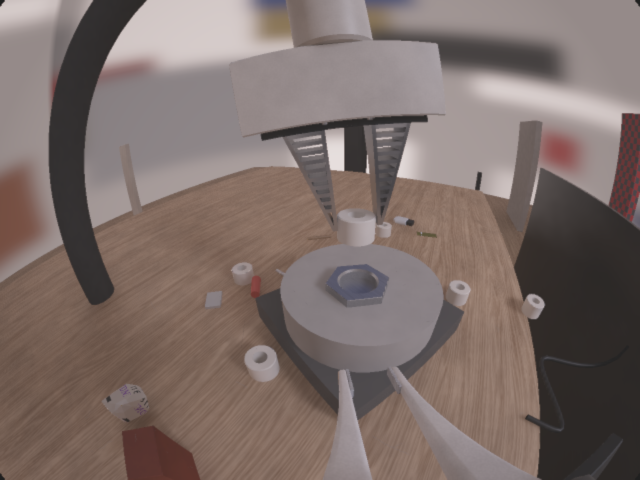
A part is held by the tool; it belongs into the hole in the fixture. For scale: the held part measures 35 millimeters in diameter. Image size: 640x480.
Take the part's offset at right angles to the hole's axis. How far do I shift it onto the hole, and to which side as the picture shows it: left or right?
5.0 mm to the right
